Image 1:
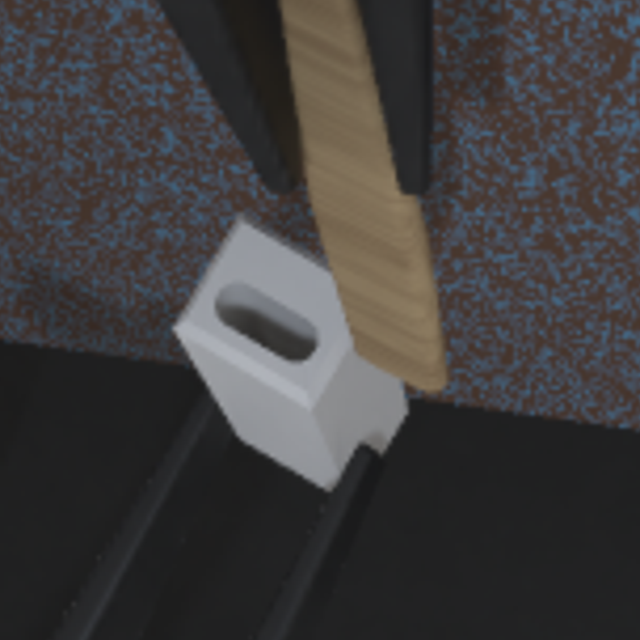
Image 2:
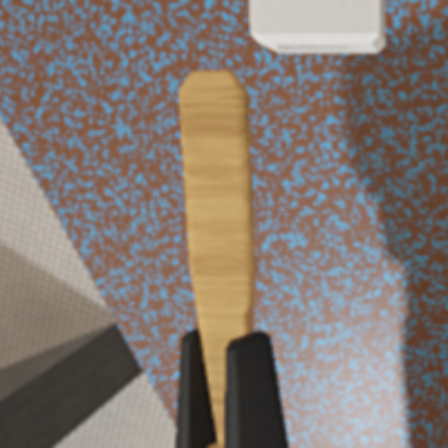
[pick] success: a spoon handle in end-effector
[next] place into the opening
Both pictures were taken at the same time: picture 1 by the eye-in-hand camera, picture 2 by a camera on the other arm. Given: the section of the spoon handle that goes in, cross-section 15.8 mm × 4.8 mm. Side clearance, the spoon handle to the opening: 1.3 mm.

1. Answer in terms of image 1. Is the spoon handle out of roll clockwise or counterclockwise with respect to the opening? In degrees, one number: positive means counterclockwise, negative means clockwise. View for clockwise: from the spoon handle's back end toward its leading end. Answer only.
+4

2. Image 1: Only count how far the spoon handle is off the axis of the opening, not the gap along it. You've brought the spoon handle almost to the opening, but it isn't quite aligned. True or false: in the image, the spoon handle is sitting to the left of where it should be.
False

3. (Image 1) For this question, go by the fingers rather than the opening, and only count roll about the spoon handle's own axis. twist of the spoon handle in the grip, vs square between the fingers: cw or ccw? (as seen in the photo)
cw

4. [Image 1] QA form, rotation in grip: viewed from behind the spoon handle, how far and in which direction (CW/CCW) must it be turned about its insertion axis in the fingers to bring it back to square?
25° CCW

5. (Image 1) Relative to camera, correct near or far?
Far

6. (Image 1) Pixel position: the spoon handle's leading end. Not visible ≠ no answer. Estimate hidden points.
(403, 371)

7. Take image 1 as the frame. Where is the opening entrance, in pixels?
(266, 322)

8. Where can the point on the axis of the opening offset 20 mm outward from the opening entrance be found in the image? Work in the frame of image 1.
(238, 259)

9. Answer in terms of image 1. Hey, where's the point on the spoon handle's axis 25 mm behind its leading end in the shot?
(386, 294)

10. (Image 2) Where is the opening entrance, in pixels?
(319, 47)

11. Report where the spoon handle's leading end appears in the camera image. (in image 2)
(212, 71)

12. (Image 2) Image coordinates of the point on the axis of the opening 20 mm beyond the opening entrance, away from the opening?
(322, 141)

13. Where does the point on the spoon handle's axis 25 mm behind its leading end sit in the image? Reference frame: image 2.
(218, 183)

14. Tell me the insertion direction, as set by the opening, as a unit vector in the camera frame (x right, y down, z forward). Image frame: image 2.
[0.00, -0.98, -0.19]

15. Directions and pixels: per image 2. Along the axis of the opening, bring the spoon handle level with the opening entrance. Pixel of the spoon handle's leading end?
(211, 49)

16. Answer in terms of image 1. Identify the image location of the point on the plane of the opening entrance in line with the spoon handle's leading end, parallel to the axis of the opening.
(406, 383)
